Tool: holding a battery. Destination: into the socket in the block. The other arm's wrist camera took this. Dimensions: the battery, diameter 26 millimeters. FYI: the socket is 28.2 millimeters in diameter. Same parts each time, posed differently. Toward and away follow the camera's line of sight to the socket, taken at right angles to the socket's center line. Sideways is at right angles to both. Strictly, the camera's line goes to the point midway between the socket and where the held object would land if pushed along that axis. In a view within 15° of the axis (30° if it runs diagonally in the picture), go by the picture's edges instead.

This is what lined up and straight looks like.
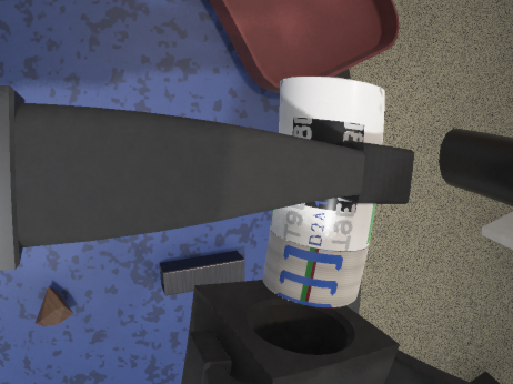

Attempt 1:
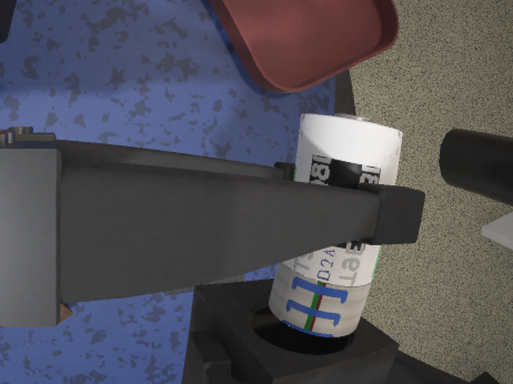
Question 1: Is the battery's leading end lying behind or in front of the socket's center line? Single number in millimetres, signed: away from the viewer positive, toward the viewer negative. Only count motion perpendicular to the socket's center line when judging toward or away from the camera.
2.1
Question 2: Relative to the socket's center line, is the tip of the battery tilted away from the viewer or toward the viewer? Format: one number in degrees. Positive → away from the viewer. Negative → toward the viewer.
0.0
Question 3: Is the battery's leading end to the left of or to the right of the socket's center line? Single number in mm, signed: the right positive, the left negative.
2.5
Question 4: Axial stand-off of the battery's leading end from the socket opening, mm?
2.8 mm

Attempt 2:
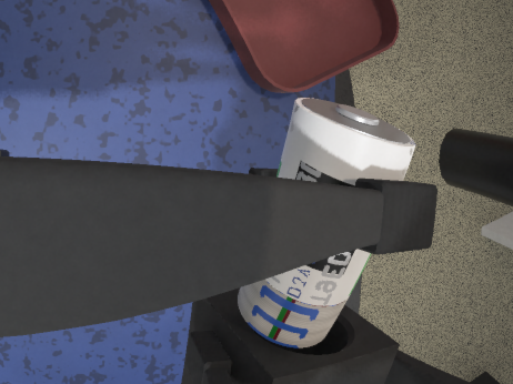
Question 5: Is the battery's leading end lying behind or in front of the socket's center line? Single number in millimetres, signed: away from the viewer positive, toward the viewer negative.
-4.7
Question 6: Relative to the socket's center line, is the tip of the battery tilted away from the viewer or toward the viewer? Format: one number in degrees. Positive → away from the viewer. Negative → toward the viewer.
13.9
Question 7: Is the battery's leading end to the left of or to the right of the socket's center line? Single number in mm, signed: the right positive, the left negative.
-5.3
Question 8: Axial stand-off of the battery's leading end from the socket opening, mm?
5.1 mm

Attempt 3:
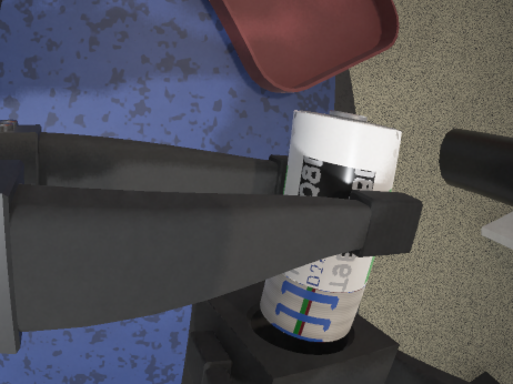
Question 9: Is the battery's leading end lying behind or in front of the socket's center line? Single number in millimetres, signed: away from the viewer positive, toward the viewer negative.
-0.4
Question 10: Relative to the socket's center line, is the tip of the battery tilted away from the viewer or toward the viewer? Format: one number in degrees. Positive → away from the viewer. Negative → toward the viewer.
4.0
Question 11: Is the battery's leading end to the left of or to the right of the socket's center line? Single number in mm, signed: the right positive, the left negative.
0.5
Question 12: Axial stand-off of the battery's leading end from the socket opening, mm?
3.2 mm
